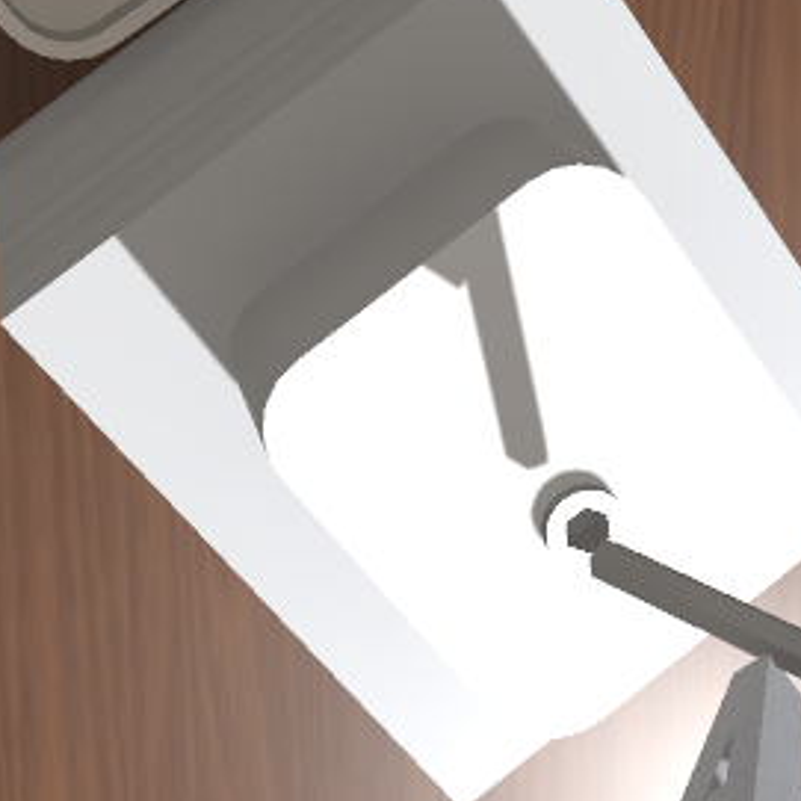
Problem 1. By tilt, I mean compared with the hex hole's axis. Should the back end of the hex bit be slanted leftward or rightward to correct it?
It should be slanted leftward.
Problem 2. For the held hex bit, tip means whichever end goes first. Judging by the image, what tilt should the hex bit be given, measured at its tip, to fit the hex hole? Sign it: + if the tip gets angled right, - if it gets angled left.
22.7°
